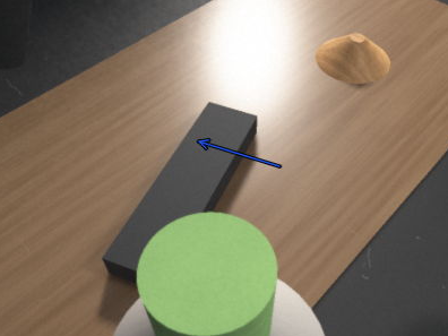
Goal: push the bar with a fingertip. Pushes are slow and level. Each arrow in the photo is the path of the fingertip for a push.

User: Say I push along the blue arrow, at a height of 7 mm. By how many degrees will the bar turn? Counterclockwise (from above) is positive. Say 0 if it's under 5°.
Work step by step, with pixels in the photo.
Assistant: The push goes from (279, 166) to (199, 141).
In the photo, it goes mostly left.
The center of mass is at (190, 186).
The push's line passes above the center of mass.
Pushing left, above the center of mass, turns it counterclockwise.
Answer: 27
